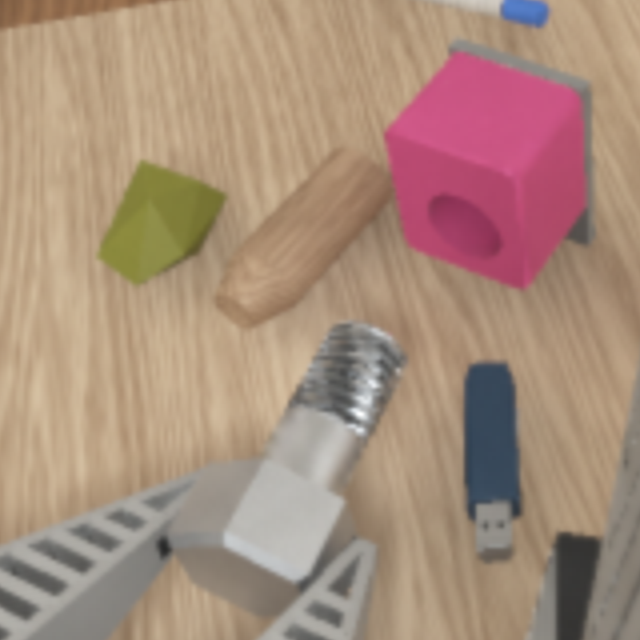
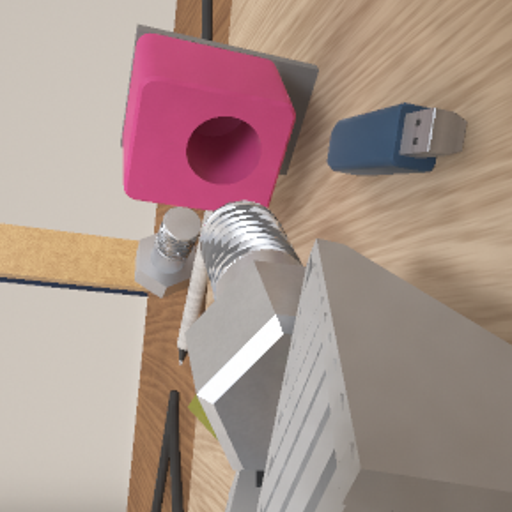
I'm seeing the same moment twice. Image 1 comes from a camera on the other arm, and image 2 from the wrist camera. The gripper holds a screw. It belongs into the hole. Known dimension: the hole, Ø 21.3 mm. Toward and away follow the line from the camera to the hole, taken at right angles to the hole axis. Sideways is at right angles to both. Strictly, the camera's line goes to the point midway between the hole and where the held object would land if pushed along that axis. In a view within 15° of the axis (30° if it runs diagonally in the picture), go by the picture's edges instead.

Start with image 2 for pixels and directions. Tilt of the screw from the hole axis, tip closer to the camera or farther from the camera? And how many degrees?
Farther, 8 degrees
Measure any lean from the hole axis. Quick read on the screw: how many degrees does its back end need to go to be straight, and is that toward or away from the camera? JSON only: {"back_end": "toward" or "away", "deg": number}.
{"back_end": "away", "deg": 8}
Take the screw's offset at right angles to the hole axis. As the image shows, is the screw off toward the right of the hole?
No
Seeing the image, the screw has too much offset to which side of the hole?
The left
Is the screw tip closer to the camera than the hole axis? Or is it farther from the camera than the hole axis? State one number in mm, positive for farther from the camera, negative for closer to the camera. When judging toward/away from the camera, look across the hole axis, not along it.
-0.4
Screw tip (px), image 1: [369, 346]
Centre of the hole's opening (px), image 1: [464, 227]
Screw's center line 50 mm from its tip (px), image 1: [271, 529]
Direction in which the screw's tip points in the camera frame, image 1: [0.28, -0.76, 0.58]
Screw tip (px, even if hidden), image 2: [240, 237]
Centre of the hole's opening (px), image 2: [224, 151]
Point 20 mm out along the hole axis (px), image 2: [232, 188]
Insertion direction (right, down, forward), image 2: [-0.19, -0.65, 0.73]
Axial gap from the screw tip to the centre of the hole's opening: 42.9 mm
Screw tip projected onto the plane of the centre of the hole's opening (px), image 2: [221, 151]
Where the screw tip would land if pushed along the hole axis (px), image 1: [464, 225]
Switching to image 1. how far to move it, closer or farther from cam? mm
farther, 0.8 mm
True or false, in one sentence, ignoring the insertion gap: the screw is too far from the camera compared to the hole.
False, it is not too far from the camera.
